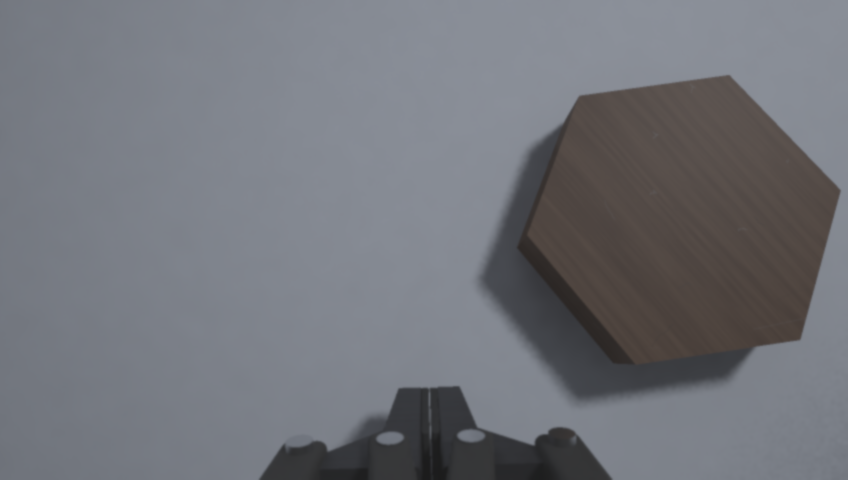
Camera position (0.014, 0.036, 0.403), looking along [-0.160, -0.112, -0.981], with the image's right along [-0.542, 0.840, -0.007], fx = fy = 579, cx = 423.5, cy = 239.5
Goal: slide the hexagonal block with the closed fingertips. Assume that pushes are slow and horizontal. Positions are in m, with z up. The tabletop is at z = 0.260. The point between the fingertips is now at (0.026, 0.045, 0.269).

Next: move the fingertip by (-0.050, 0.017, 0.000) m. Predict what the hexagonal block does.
It slides along with almost no turn.

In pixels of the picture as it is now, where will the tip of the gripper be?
(605, 275)
